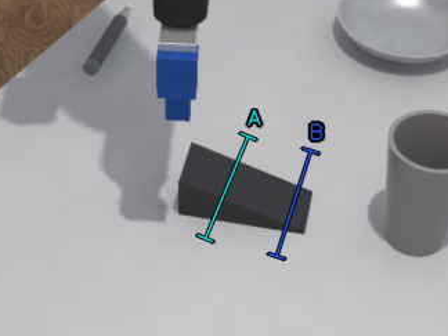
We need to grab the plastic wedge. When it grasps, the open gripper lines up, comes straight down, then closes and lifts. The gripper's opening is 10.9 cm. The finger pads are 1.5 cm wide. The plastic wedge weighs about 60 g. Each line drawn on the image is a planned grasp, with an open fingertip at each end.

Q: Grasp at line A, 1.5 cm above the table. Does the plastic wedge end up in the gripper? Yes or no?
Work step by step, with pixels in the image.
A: Open fingertips: (205, 238) and (248, 136)
Way in: clear.
The fingers overlap it by 1.0 cm from their tips.
Width at the pads: 4.1 cm
Once gripped, the pads press on it about 5° from head-on.
Weight: about 60 g
Center of mass: (229, 190), 0.2 cm horizontally from the middle of where it's gripped
The pads can hold that.
Answer: Yes
